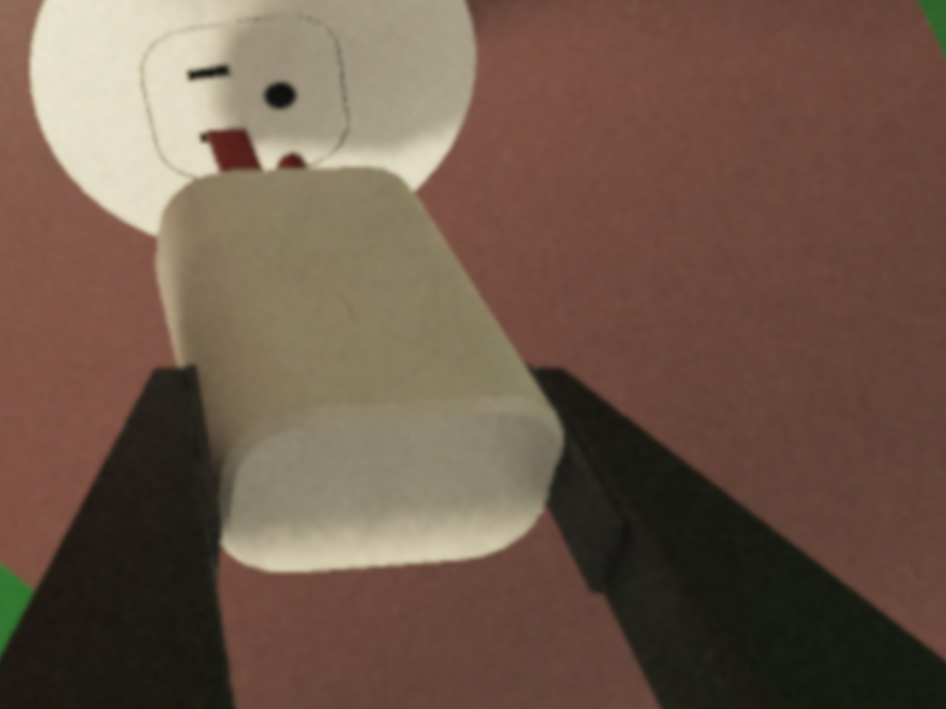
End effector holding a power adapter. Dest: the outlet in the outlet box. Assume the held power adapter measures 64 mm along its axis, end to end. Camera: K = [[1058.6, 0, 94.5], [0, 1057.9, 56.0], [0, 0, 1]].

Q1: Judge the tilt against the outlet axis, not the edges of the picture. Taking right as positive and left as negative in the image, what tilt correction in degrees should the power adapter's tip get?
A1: 10°
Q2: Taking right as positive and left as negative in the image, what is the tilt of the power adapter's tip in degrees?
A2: -10°
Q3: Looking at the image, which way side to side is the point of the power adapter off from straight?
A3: Left
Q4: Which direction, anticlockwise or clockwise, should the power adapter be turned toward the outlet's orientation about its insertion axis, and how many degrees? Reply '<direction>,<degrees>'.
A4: anticlockwise,13
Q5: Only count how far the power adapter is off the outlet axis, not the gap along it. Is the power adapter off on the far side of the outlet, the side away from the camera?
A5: Yes
